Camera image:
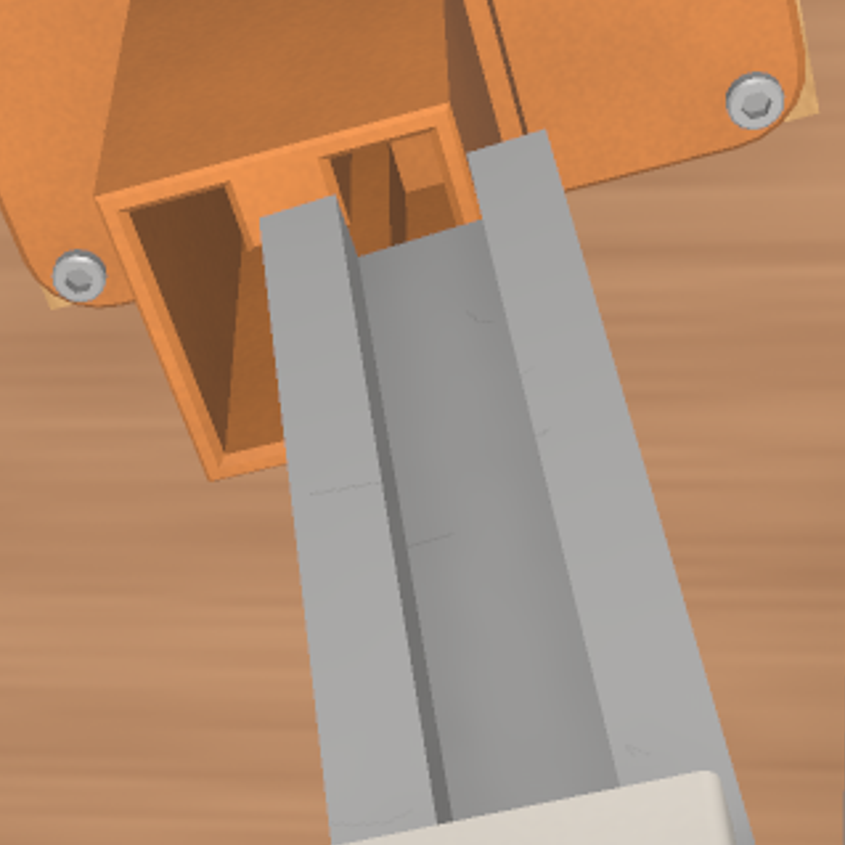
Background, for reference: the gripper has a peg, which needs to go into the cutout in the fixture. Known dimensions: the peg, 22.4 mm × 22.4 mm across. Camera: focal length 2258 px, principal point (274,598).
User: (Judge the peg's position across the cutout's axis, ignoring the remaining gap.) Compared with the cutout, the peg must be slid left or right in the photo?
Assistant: Left
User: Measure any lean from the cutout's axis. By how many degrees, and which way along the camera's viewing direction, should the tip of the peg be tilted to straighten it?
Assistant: 5° away from the camera
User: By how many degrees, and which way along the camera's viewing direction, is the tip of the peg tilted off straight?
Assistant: 5° toward the camera
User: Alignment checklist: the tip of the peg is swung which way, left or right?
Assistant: left
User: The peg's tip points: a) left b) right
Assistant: a
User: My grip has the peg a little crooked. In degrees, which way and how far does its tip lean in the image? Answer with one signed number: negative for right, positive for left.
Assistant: 6°
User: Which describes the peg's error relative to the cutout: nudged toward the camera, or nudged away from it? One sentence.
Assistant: It's nudged toward the camera.
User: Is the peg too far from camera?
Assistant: No
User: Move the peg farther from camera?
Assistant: Yes
